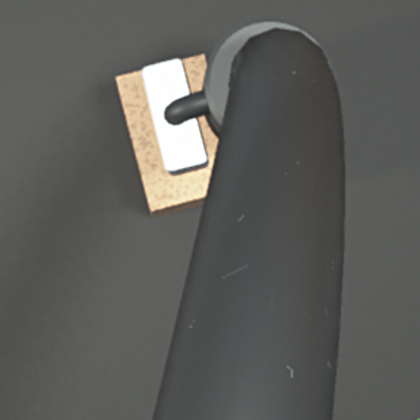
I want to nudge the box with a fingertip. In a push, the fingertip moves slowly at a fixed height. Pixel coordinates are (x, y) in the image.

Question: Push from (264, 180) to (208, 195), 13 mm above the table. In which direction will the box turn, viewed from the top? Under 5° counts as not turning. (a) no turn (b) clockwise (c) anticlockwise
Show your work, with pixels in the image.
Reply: In the image, it goes mostly left.
The center of mass is at (177, 139). Projected to the push's height, it's at (176, 145).
The push's line passes below the center of mass.
Pushing left, below the center of mass, turns it clockwise.
Answer: b
